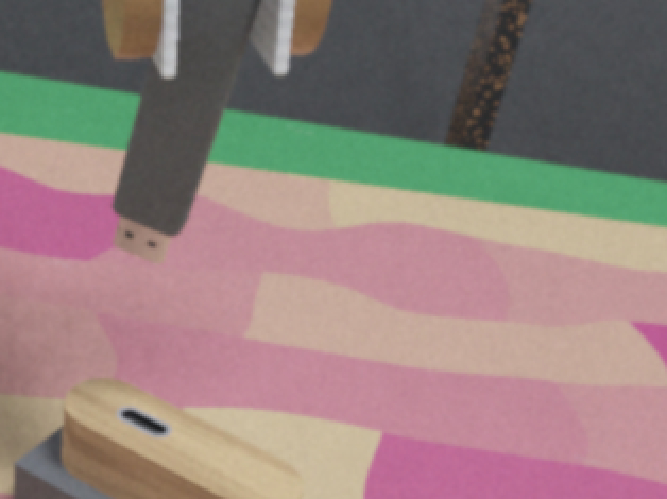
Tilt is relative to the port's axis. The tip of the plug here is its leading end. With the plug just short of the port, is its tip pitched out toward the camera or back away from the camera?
Back away from the camera
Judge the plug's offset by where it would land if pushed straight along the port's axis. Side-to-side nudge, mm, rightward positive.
3.7 mm
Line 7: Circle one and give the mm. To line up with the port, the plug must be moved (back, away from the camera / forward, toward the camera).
Forward, toward the camera, 2.7 mm
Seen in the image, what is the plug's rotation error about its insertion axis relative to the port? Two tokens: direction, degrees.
anticlockwise 17
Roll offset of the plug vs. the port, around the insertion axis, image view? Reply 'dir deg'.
ccw 17
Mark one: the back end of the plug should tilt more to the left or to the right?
left
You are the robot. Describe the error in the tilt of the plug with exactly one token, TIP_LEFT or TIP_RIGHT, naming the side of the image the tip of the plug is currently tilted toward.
TIP_LEFT
